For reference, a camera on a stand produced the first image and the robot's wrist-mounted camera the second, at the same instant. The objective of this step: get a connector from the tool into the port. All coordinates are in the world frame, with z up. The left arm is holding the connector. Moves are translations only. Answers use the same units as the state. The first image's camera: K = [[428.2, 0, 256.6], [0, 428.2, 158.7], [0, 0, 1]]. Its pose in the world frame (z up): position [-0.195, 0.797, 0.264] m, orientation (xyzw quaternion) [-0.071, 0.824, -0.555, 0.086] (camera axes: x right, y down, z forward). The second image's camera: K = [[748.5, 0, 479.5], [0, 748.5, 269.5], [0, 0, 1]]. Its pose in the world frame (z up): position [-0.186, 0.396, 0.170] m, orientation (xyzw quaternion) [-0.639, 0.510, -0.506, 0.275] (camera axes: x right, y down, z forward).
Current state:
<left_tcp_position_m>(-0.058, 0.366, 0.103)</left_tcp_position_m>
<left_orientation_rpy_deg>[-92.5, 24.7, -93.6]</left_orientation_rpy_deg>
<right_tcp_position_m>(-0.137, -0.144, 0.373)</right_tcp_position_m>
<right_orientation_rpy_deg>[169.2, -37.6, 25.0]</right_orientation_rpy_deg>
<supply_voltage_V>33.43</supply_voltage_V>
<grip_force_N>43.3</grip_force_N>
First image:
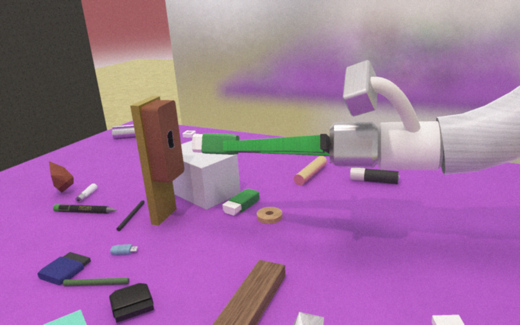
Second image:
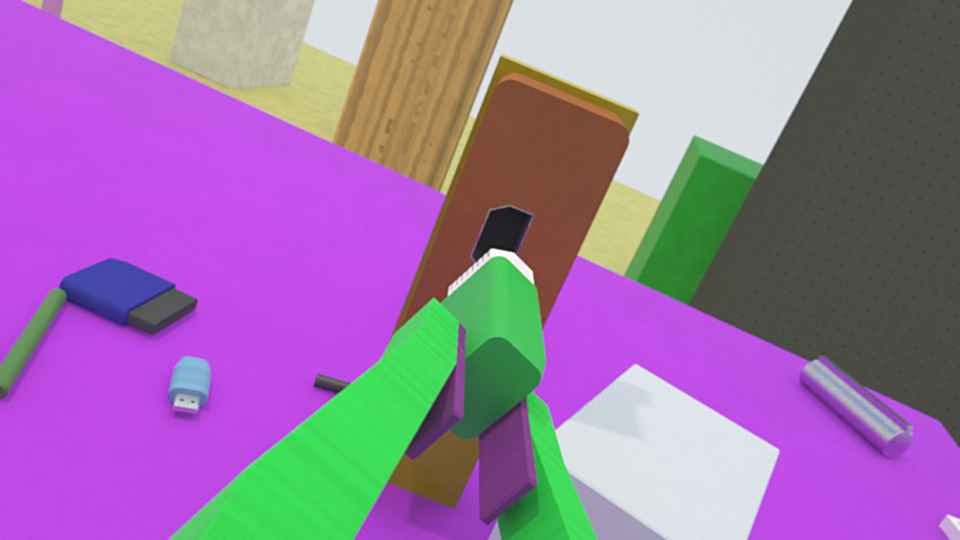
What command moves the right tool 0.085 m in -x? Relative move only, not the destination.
(-0.085, 0.000, 0.000)
